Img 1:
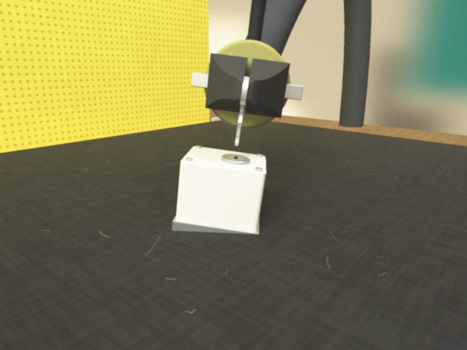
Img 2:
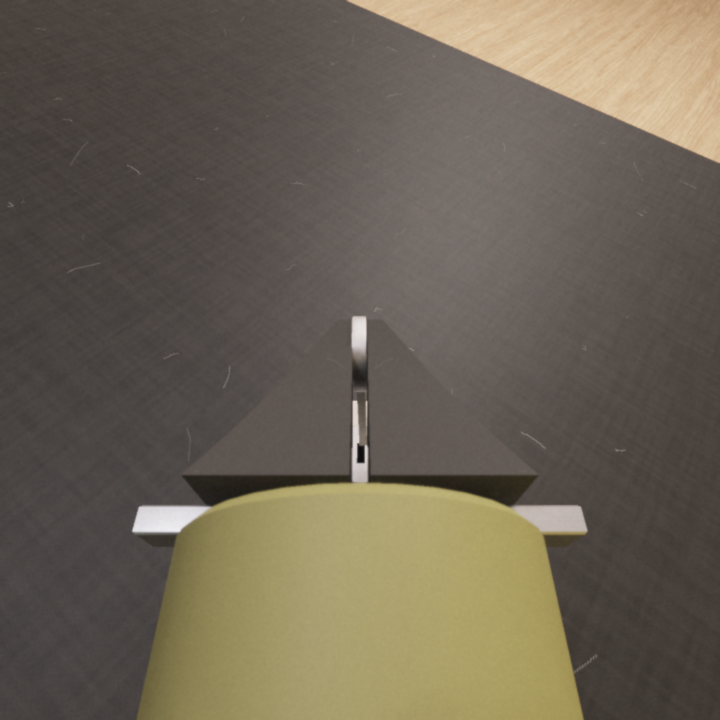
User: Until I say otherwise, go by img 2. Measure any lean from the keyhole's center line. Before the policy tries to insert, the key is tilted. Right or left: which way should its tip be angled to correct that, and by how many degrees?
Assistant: Left, 2 degrees

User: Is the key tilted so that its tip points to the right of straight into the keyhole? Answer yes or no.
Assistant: yes

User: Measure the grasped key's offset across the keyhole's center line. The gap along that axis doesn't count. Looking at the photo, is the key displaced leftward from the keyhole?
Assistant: No

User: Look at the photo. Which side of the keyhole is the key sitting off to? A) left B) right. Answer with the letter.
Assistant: B

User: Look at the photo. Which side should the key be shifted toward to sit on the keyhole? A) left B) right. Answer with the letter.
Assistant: A

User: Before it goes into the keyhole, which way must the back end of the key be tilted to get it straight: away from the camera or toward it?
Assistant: The back end must be tilted 9° toward the camera.
